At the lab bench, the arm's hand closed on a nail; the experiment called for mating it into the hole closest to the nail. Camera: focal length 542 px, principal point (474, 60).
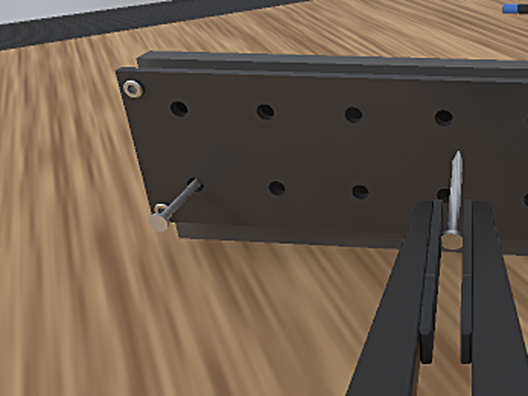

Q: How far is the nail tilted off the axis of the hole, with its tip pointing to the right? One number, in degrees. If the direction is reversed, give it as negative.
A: -5
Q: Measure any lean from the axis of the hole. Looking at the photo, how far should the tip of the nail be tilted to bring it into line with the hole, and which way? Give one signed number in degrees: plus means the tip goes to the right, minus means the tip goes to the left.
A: 5°
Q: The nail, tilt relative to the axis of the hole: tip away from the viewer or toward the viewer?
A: Toward
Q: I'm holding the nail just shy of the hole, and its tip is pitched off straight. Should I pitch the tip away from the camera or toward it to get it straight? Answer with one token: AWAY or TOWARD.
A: AWAY
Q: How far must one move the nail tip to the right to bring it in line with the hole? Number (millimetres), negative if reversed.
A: -6.5
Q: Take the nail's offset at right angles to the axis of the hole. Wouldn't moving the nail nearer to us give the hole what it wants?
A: Yes
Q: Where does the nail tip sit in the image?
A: (458, 151)
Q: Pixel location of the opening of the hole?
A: (443, 118)
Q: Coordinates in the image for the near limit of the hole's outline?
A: (445, 110)
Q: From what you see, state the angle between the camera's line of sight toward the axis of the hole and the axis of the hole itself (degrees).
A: 28
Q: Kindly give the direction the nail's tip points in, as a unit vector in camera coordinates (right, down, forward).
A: [0.03, -0.56, 0.83]
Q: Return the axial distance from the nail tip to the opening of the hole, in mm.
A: 13.6
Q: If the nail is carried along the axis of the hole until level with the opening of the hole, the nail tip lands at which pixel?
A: (463, 128)
